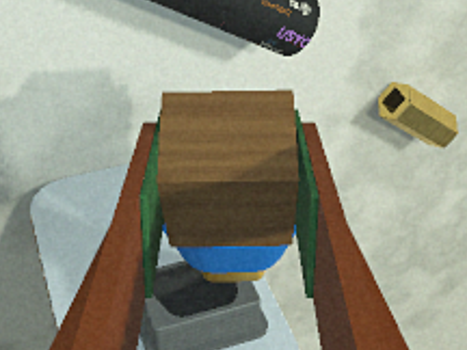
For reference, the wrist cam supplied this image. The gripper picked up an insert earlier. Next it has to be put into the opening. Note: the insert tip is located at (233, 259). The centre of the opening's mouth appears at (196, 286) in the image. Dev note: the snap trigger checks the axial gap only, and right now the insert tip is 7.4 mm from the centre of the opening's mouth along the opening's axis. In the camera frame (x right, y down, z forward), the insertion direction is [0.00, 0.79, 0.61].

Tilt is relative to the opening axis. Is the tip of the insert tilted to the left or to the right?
The tip is tilted to the right.
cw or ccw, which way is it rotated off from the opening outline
cw
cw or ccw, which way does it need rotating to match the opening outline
ccw
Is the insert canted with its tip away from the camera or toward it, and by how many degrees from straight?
Tip away from the camera, 15°
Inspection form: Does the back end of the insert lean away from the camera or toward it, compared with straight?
The back end leans 15° toward the camera.
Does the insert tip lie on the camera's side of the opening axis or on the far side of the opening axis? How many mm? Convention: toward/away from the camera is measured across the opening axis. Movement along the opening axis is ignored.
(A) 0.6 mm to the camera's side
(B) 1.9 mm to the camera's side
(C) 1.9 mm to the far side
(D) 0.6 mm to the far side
C
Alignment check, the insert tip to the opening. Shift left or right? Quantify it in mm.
left, 8.4 mm
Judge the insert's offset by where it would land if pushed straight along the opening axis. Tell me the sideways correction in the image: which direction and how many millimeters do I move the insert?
Left, 8.4 mm
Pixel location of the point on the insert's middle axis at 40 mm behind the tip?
(228, 164)
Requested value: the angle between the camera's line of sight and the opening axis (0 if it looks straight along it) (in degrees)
38°
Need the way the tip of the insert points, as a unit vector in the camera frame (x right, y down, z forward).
[0.02, 0.61, 0.79]
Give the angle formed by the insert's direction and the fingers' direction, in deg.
56°
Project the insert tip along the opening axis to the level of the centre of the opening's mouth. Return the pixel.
(233, 279)
